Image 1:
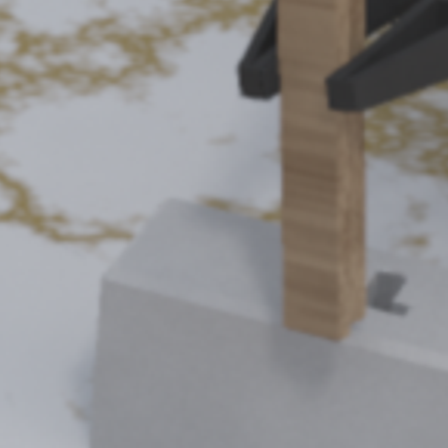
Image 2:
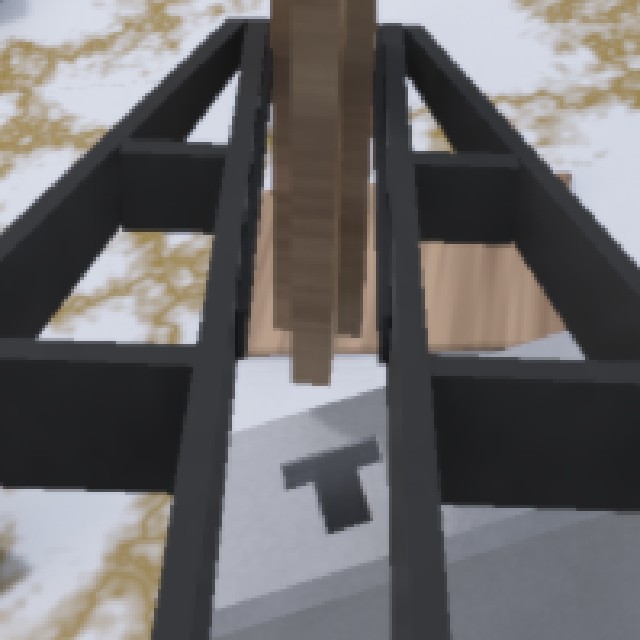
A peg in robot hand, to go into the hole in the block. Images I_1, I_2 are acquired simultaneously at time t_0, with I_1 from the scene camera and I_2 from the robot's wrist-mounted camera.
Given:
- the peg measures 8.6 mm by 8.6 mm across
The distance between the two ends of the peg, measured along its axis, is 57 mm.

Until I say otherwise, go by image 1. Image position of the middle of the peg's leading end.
(332, 327)
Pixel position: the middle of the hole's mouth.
(381, 289)
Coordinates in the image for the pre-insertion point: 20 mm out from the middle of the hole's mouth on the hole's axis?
(398, 156)
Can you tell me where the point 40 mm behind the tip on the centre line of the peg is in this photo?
(329, 18)
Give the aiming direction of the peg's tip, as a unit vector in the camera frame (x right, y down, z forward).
[0.11, 0.92, 0.37]
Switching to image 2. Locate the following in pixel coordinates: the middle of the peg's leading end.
(315, 352)
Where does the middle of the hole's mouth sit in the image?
(339, 487)
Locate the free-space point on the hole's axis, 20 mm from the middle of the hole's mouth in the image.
(291, 315)
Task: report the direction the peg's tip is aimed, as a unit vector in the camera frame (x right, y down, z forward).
[-0.02, 0.80, 0.60]
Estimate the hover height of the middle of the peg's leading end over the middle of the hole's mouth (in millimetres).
2.6 mm
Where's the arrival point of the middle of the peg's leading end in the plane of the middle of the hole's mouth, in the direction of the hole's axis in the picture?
(321, 372)
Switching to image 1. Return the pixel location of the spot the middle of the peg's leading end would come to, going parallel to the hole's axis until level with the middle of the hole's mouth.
(330, 344)
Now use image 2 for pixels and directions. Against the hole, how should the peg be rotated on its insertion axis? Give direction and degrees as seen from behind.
Anticlockwise 18.7°
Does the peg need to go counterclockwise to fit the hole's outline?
Yes
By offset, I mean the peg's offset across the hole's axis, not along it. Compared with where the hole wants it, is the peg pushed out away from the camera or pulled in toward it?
Pushed out
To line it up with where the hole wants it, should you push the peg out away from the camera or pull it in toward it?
Pull in
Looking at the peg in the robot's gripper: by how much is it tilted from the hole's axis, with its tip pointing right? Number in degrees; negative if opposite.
-10.2
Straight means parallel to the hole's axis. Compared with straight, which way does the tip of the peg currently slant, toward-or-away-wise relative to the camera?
Away from the camera
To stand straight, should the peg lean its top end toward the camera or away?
away
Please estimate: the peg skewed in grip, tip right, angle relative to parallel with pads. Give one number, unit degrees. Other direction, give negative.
1.1
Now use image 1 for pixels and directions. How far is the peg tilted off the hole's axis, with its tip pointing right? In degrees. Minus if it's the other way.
6.7
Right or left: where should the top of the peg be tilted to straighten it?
right
